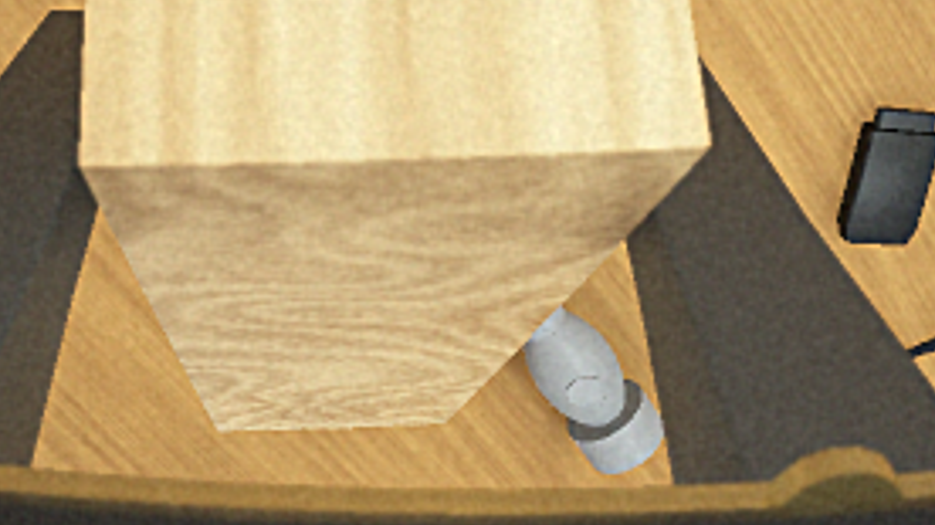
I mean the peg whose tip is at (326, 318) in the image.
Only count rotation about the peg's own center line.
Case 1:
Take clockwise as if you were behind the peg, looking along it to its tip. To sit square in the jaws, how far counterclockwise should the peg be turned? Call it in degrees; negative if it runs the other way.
-4.1
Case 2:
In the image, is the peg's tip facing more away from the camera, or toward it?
Away
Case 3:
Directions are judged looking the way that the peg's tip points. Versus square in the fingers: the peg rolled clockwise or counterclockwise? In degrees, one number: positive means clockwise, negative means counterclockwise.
-4.1
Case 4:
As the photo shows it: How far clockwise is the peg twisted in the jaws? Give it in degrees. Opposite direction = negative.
-4.1
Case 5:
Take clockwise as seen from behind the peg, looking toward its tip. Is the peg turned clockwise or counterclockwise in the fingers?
Counterclockwise
